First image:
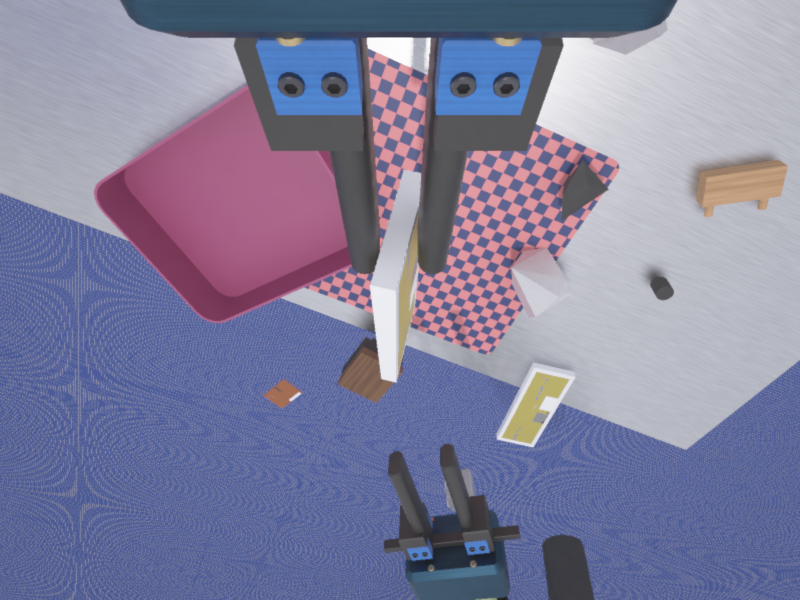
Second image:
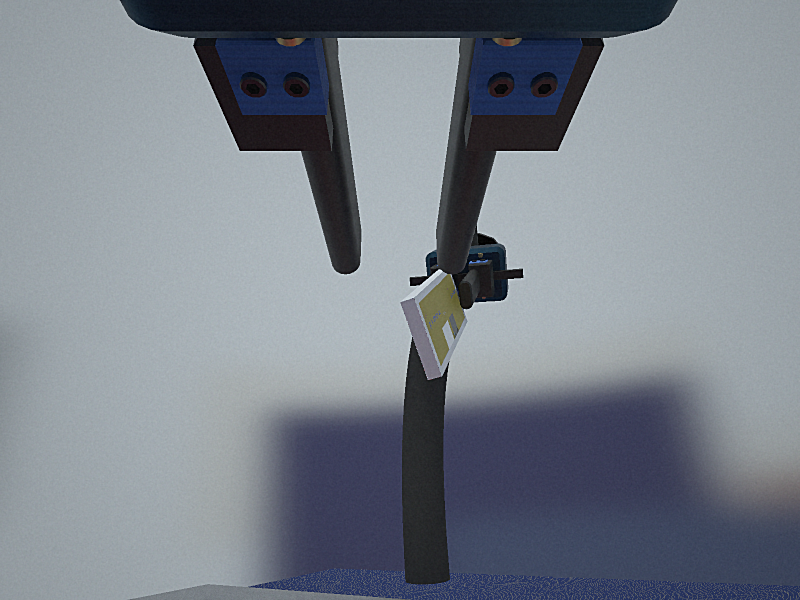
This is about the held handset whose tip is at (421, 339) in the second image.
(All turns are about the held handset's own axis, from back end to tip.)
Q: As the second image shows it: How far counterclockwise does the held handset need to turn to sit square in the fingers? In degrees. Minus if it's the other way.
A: -14
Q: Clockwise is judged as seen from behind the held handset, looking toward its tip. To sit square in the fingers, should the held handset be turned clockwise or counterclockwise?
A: Counterclockwise
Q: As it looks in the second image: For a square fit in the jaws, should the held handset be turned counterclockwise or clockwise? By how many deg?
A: Clockwise, 14 degrees
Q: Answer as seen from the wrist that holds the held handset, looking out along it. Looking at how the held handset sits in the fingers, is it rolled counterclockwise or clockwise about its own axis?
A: Clockwise
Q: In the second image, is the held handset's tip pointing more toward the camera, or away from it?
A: Toward
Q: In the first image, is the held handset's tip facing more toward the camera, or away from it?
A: Away
